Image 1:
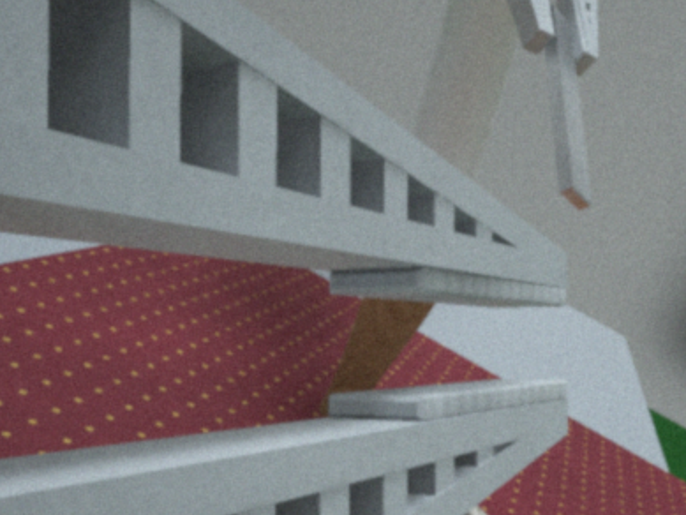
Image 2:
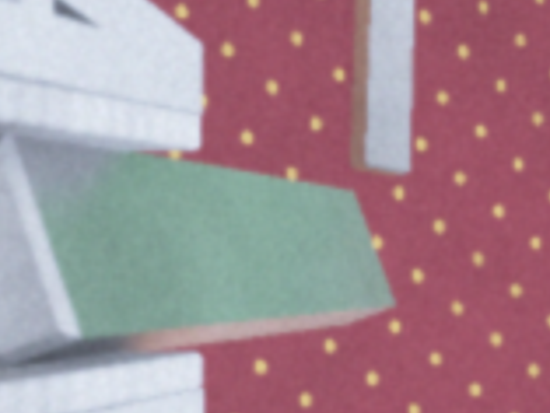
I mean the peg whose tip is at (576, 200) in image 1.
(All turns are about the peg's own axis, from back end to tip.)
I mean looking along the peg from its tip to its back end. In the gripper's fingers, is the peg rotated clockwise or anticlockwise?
clockwise
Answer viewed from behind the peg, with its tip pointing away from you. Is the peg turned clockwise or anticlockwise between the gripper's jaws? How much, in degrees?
anticlockwise, 20°
